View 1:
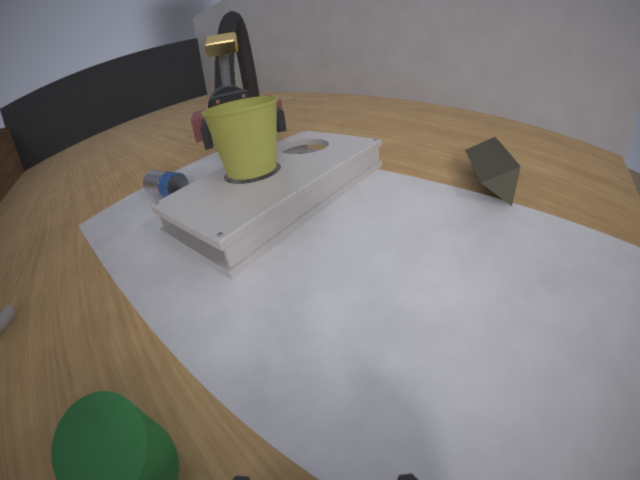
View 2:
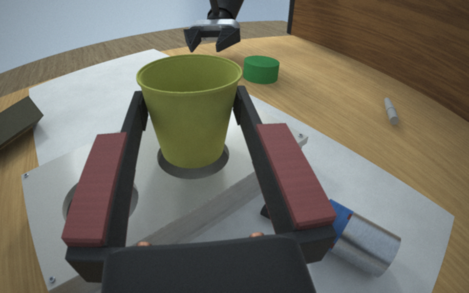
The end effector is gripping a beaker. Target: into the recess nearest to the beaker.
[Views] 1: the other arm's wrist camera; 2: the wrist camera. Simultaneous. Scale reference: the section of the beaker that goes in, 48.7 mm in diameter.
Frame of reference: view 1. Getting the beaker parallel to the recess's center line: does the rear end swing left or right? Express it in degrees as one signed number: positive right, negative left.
0
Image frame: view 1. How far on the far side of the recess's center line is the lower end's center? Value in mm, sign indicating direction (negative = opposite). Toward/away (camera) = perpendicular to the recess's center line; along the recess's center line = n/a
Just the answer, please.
-3.2
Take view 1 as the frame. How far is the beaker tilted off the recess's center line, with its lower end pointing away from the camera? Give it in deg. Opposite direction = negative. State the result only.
0
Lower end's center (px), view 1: (251, 169)
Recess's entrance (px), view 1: (252, 171)
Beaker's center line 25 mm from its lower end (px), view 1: (247, 144)
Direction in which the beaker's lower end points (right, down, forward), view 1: [0.09, 0.81, 0.58]
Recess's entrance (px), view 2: (192, 153)
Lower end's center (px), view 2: (192, 147)
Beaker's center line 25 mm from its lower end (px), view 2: (191, 120)
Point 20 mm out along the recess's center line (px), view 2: (191, 132)
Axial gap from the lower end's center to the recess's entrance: 3.5 mm
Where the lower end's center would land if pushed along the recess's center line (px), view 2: (192, 150)
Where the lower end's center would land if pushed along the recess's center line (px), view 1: (252, 172)
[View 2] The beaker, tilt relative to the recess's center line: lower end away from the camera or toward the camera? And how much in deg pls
0 degrees
